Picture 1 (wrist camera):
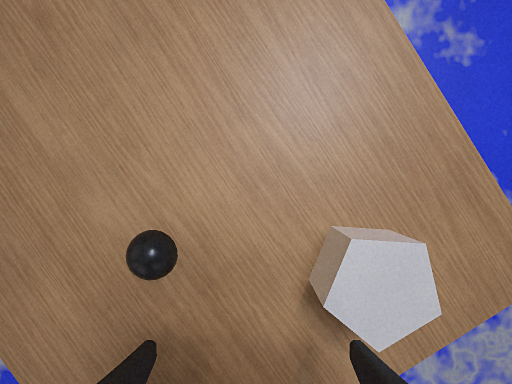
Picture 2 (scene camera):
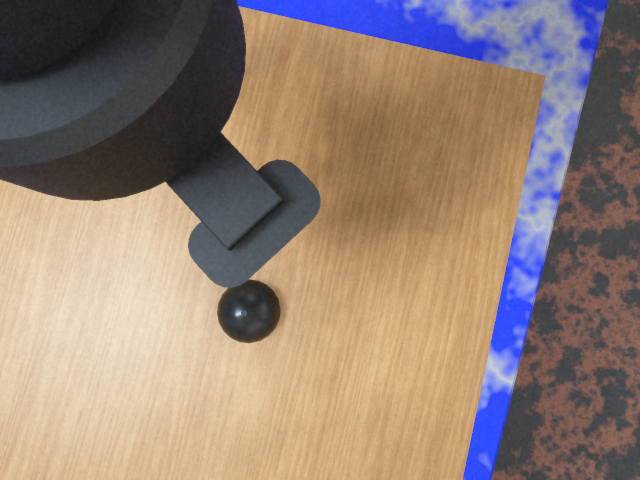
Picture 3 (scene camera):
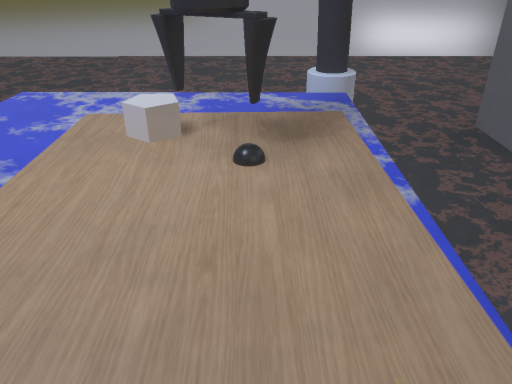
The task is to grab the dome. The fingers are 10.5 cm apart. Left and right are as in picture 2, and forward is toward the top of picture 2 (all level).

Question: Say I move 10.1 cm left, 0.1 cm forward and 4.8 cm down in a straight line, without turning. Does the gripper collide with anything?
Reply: Yes
